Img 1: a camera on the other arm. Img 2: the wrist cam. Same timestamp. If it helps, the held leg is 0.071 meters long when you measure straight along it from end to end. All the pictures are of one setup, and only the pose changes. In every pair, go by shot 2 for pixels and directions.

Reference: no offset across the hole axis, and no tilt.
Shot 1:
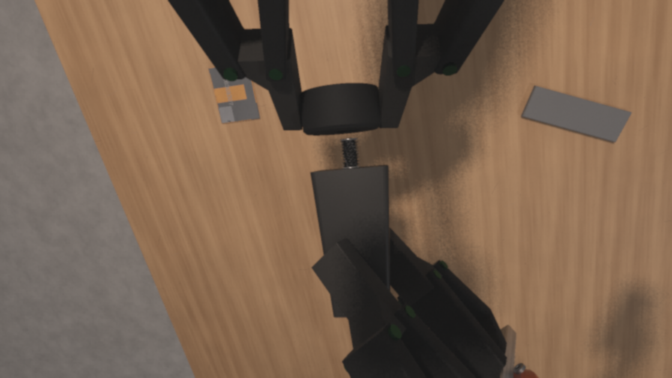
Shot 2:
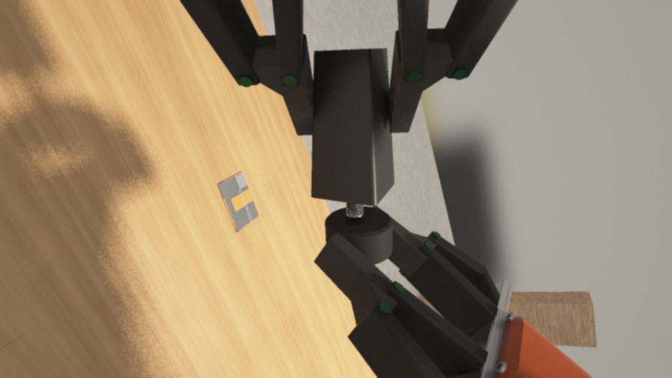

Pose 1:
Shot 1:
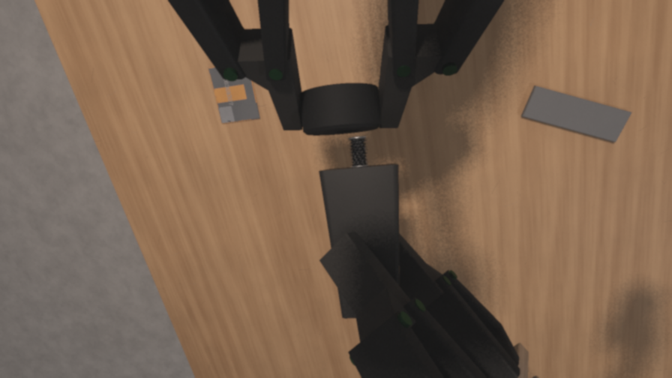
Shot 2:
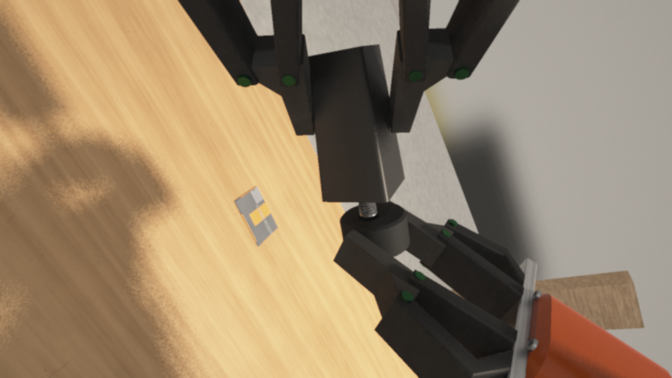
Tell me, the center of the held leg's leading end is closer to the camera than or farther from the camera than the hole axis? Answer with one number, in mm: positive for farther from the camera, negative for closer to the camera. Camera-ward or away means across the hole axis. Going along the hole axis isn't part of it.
-4

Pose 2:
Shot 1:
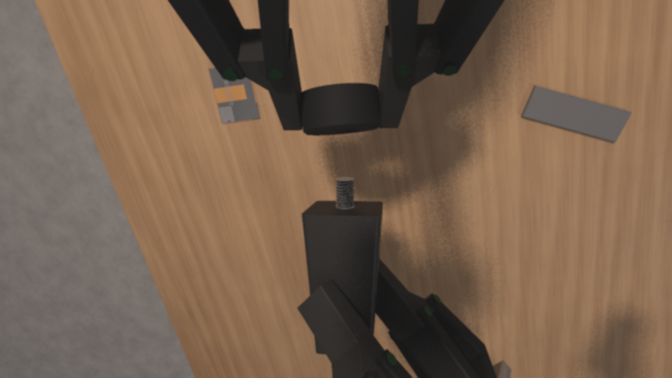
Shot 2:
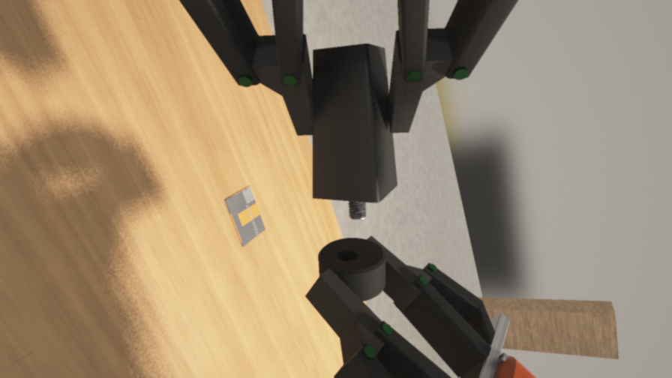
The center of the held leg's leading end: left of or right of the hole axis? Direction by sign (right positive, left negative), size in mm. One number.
5
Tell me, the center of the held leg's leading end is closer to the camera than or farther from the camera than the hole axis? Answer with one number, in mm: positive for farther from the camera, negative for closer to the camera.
1

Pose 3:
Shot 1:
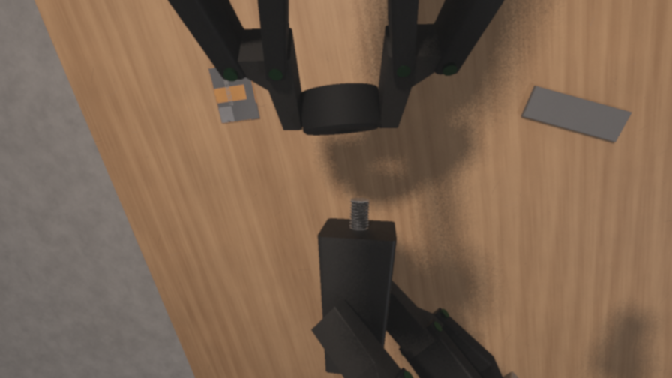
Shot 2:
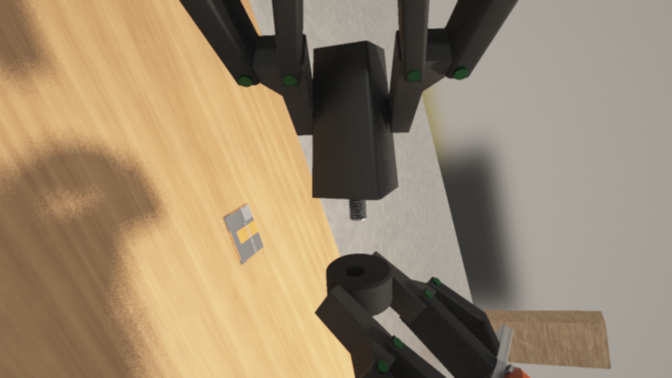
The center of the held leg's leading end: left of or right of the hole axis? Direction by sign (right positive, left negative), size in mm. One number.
2
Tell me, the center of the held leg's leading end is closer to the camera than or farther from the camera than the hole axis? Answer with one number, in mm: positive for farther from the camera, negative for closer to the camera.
-4

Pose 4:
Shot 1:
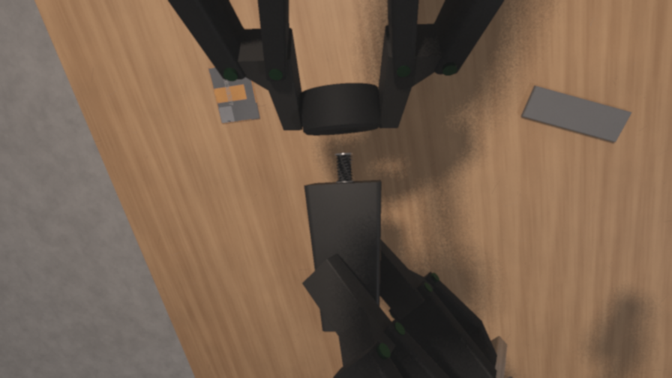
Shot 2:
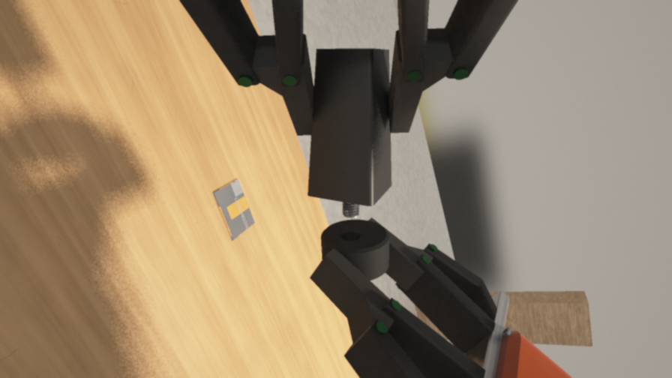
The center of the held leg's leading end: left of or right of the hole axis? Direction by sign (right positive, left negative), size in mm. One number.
0
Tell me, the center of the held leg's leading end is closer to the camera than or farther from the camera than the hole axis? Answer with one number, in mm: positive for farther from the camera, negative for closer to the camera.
3
